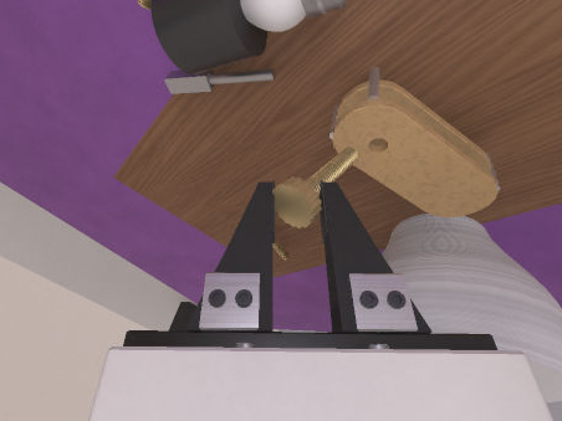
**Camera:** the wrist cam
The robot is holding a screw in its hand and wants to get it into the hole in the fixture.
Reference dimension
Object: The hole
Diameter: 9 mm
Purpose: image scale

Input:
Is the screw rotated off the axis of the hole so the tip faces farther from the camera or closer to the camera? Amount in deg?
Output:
farther, 16°
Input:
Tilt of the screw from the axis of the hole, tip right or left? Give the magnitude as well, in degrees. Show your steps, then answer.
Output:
Tip at (351, 154)
50 mm back along its center line: (291, 206)
If it were straight, that would be at (341, 243)
The difference has a component of 50.5 px left
At about 2.67 px/mm, that's 50.5 / 2.67 = 18.9 mm
Its rear end leans asin(18.9 / 50) = 22° that way, so its tip points right
=> right, 22°
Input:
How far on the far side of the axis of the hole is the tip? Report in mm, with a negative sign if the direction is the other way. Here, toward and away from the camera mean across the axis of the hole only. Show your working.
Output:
Tip at (351, 154), hole at (378, 145)
Gap along the axis ≈ 10.3 mm
Pushed straight in, it lands at (352, 140)
Its miss has a component of 4.8 px closer to the camera
Scale that way ≈ 1.57 px/mm
Offset = 4.8 / 1.57 = 3.1 mm
=> -3.1
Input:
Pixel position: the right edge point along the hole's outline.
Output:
(388, 145)
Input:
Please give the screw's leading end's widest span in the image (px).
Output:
16 px
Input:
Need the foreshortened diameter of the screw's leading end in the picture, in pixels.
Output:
14 px
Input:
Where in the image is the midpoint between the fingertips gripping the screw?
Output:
(296, 187)
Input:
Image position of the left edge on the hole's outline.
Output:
(368, 145)
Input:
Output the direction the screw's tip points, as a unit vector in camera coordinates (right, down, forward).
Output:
[0.62, -0.47, 0.62]
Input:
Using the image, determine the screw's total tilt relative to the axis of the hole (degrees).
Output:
27°
